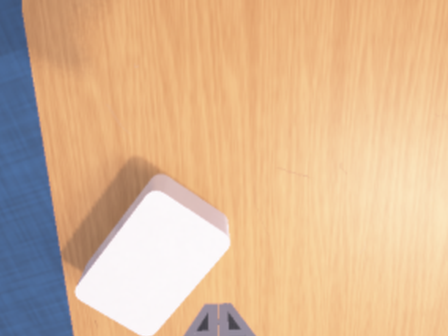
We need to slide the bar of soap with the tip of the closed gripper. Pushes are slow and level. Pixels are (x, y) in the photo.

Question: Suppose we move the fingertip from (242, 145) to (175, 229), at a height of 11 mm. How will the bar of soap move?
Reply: It slides along with almost no turn.
